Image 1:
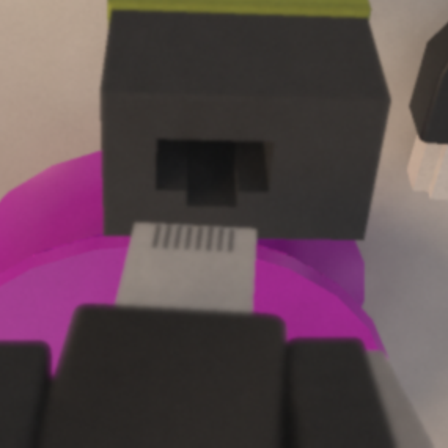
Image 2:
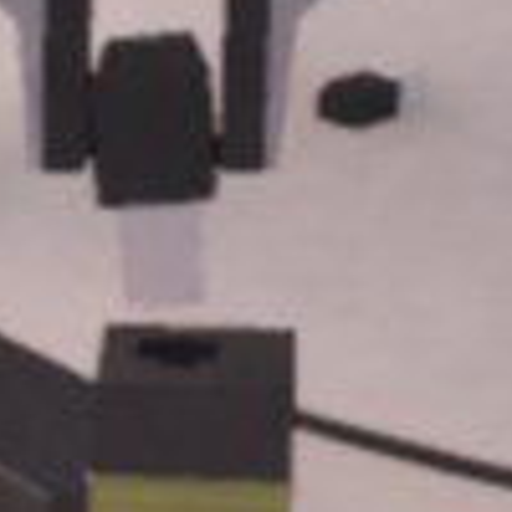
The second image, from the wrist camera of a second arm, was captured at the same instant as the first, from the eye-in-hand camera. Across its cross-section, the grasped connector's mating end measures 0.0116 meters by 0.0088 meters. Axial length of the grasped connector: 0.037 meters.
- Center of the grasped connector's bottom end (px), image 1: (195, 252)
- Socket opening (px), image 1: (214, 166)
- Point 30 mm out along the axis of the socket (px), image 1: (220, 419)
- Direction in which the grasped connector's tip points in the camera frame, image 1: [0.05, -0.44, 0.90]
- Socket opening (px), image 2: (177, 349)
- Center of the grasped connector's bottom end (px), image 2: (165, 297)
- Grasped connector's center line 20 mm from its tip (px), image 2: (155, 161)
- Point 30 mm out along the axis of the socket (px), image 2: (182, 158)
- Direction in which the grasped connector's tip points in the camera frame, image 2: [0.13, 0.92, 0.37]
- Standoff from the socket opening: 10 mm
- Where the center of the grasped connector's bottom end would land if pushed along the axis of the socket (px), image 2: (163, 357)
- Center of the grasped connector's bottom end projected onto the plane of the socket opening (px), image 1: (195, 184)
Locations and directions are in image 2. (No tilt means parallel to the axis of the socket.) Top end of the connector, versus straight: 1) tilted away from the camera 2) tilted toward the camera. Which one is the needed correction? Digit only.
2
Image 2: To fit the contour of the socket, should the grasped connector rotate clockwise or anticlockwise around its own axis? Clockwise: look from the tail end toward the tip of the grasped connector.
Clockwise
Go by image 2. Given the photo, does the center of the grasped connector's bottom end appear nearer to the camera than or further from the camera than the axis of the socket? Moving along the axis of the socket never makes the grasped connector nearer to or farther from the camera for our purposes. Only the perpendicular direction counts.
Nearer
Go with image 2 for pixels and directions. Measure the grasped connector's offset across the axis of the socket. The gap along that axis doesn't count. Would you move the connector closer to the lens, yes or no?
No
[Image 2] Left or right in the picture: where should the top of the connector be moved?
Right
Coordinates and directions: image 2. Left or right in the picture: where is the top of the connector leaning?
Left
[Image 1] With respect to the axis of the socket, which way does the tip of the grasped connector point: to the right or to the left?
Right
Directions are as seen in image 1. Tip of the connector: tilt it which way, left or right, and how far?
5° to the left
